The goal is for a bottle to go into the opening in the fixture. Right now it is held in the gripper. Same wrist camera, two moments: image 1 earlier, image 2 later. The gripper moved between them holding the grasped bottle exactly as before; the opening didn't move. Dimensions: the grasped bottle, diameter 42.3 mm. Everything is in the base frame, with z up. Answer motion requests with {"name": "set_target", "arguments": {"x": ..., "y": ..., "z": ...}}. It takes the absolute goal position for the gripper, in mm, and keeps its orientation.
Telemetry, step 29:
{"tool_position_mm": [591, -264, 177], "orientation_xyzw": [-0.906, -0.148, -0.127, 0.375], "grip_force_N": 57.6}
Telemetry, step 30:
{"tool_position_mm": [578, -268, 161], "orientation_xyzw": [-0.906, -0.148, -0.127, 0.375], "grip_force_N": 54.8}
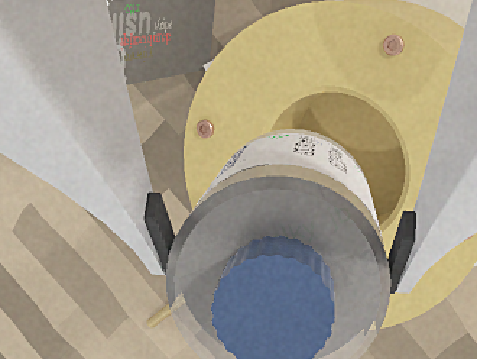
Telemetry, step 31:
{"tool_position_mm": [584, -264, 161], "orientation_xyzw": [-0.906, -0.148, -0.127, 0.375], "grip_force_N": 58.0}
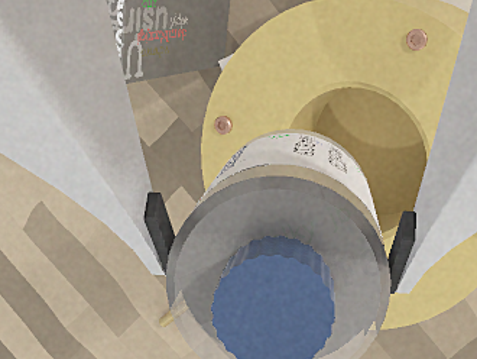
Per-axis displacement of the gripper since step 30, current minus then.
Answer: [6, 4, 0]
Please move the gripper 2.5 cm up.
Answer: {"name": "set_target", "arguments": {"x": 584, "y": -264, "z": 186}}
